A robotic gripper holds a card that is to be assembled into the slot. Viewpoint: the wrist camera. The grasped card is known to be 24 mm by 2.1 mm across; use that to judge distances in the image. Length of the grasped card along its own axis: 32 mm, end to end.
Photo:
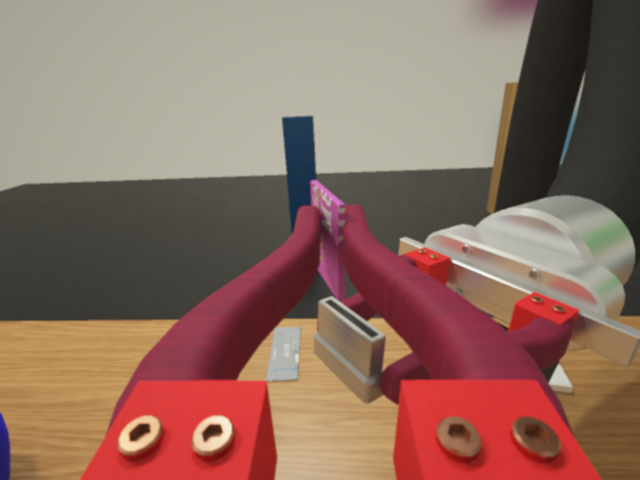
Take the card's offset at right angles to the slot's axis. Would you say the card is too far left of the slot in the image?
Yes

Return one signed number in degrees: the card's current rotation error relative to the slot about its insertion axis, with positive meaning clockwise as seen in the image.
15.7

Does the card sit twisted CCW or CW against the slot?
It sits twisted 15.7° CW.

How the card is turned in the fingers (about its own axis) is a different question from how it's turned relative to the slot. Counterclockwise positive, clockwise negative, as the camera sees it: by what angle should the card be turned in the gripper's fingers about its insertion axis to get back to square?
-20.4°

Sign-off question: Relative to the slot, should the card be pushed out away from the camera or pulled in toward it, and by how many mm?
In toward the camera, 5.2 mm

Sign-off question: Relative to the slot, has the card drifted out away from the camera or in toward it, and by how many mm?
Out away from the camera, 5.2 mm

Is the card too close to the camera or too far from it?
Too far

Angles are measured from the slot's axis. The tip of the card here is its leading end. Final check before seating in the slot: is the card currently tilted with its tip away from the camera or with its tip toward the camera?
It is tilted with its tip 5.6° away from the camera.

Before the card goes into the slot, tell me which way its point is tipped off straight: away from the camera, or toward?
Away

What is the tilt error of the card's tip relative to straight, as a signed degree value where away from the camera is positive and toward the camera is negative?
+5.6°

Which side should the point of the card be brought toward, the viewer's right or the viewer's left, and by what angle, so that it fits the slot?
The viewer's left, 2.4°

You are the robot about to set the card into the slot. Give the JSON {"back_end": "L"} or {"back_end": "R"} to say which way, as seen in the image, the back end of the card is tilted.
{"back_end": "L"}
